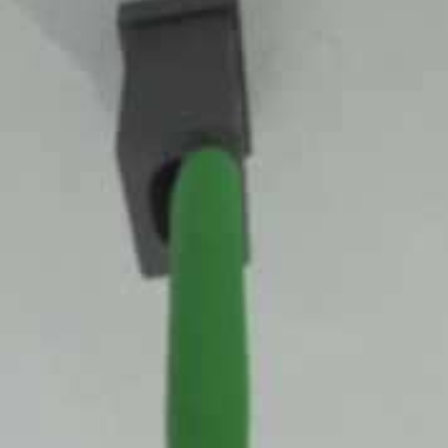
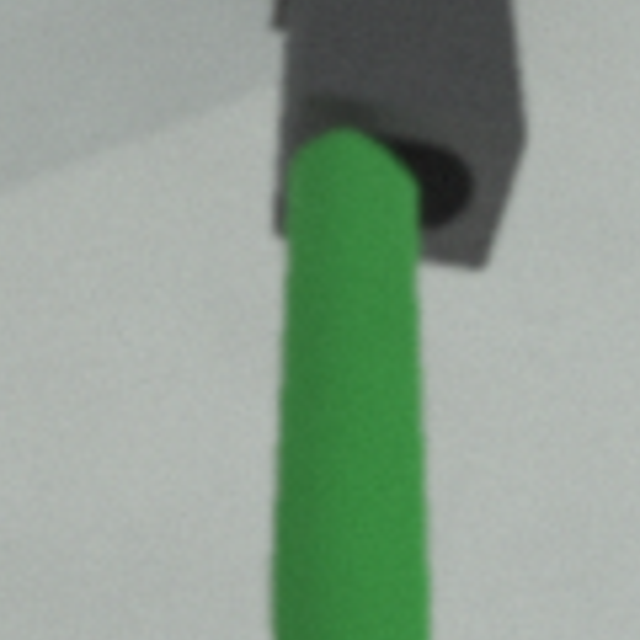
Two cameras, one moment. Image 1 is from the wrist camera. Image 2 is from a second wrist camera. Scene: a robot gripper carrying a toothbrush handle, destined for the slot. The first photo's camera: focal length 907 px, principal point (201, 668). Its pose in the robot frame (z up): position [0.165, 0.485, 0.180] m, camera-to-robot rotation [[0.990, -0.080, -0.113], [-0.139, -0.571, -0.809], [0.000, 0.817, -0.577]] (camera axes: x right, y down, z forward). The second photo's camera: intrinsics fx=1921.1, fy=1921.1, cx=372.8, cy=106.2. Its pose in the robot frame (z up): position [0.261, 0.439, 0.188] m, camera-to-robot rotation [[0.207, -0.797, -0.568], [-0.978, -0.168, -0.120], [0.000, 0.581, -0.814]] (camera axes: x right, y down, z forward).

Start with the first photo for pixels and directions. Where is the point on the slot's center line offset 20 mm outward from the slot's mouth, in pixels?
(184, 283)
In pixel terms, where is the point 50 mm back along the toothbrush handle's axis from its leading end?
(207, 404)
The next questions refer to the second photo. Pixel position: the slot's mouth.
(397, 184)
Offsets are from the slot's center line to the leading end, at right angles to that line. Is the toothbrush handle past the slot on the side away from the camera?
No
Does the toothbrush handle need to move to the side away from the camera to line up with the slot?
Yes
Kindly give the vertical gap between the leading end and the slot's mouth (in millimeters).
2 mm
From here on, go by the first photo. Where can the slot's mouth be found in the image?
(186, 207)
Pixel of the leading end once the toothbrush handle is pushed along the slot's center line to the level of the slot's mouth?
(205, 170)
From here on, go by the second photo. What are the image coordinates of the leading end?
(352, 158)
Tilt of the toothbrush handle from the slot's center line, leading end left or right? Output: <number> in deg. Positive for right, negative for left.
0
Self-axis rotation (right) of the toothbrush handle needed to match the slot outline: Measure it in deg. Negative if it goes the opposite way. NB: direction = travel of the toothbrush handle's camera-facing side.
-26
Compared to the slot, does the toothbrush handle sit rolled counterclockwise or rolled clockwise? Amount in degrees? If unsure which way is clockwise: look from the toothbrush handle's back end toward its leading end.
Clockwise, 26°
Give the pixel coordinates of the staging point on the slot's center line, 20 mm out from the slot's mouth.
(400, 327)
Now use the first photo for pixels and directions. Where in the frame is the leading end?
(205, 177)
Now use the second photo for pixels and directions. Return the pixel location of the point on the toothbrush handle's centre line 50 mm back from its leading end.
(351, 584)
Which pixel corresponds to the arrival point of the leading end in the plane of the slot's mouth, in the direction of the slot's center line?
(352, 145)
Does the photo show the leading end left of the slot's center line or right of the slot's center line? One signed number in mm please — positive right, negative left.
-4
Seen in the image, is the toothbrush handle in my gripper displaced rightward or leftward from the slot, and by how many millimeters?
Leftward, 4 mm
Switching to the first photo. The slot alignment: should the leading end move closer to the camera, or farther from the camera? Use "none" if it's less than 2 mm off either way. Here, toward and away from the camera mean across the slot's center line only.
Farther
